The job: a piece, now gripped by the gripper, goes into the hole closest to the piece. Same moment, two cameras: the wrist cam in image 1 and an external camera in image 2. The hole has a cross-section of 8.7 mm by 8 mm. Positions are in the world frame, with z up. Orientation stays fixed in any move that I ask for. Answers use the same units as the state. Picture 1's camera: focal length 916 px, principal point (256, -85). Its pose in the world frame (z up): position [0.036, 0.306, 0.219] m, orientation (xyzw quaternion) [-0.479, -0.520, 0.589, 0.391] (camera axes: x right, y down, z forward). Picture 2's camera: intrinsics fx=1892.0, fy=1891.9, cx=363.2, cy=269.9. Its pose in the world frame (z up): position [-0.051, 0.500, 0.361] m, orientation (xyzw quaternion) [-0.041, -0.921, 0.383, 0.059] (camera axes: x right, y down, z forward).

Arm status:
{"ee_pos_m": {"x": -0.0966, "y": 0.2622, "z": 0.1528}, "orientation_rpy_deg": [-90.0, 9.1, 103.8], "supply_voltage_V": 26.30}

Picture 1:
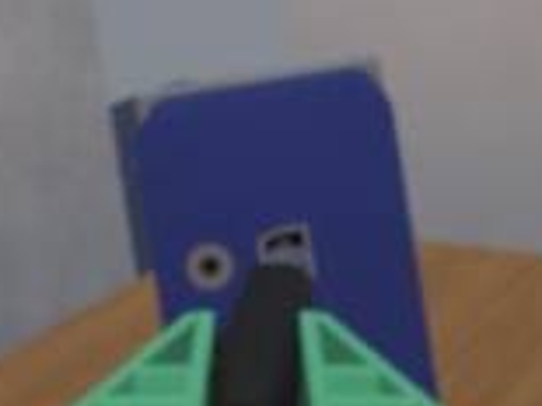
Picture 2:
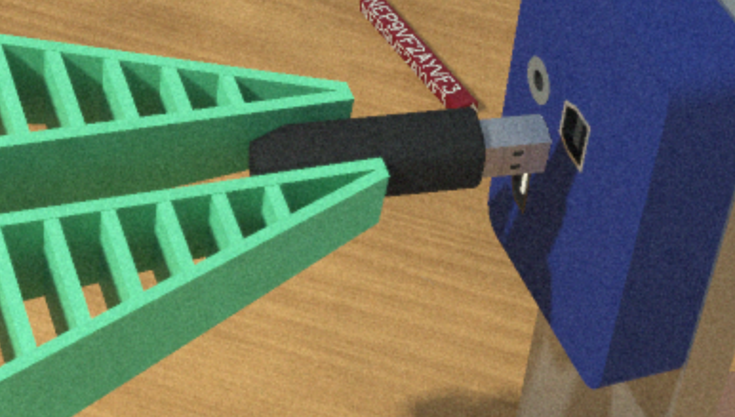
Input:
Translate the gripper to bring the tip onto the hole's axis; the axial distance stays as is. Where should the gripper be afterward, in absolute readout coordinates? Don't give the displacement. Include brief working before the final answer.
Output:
Now at {"x": -0.0966, "y": 0.2622, "z": 0.1528}
Move by {"x": 0.0001, "y": -0.0002, "z": 0.0001}
x: -0.0966 + 0.0001 = -0.0965
y: 0.2622 - 0.0002 = 0.2620
z: 0.1528 + 0.0001 = 0.1529
Answer: {"x": -0.0965, "y": 0.2620, "z": 0.1529}
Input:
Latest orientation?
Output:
[-90.0, 9.1, 103.8]
